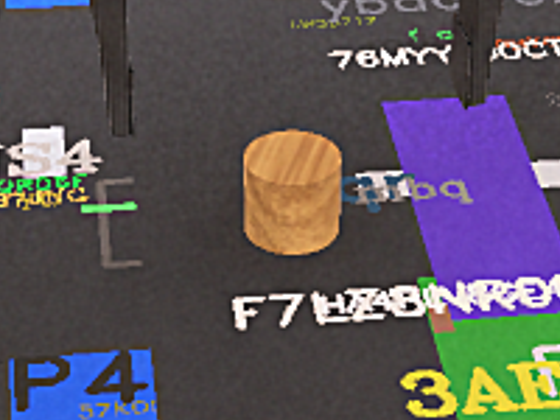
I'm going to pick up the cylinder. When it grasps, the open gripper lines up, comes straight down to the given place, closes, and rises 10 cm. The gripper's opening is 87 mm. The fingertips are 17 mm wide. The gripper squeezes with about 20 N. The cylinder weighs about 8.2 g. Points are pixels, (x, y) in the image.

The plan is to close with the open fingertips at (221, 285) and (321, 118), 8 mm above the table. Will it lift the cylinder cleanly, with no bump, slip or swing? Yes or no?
Yes
